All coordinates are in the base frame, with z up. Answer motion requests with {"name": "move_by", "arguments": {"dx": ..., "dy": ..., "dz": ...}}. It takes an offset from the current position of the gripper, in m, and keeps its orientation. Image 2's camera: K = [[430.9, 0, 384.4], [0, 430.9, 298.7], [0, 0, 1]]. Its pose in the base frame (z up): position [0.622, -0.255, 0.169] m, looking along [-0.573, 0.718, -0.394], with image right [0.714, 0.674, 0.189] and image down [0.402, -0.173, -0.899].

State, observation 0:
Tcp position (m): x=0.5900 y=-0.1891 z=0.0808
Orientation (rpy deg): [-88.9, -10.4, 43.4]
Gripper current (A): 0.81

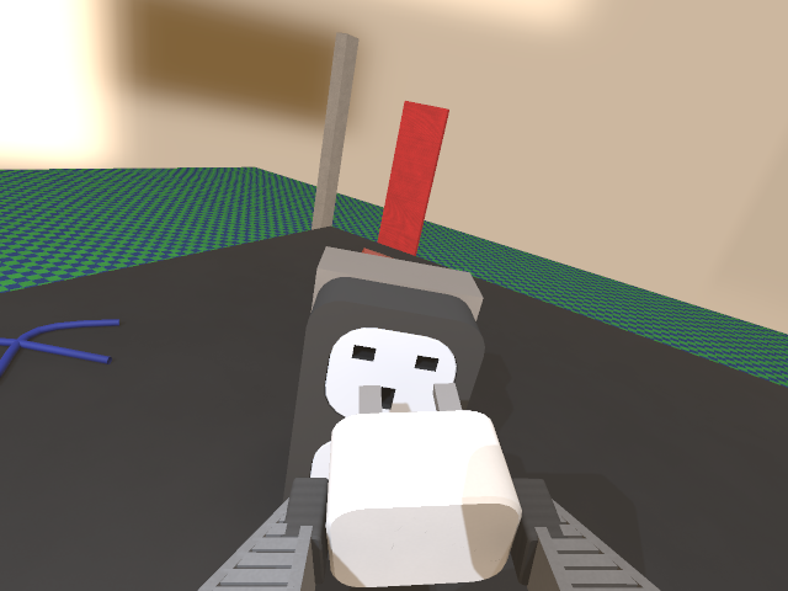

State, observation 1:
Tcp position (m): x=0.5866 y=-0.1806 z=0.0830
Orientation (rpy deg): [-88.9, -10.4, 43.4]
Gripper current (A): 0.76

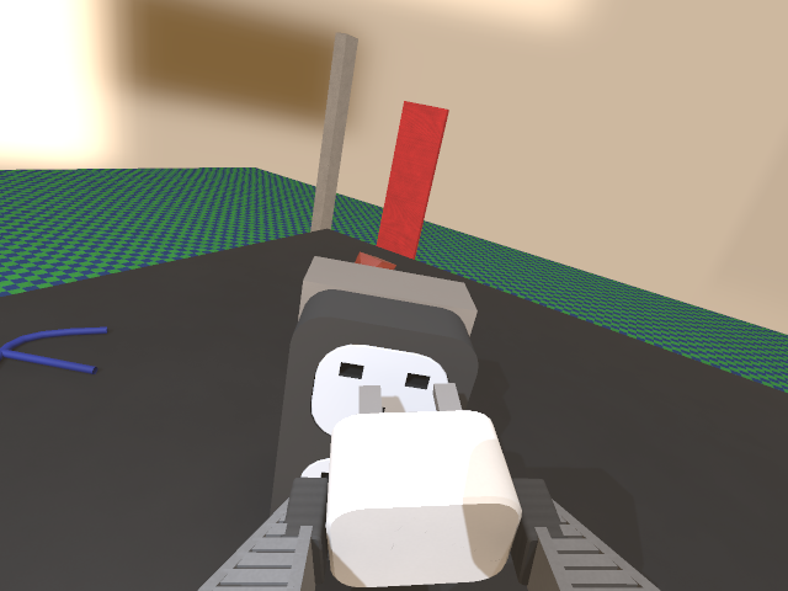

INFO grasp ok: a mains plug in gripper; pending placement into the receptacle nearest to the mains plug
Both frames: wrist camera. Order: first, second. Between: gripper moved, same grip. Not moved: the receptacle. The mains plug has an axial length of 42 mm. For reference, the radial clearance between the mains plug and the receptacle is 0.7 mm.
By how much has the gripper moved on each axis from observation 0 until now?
x=-0.0034 y=0.0085 z=0.0022

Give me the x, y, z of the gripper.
x=0.5866 y=-0.1806 z=0.0830
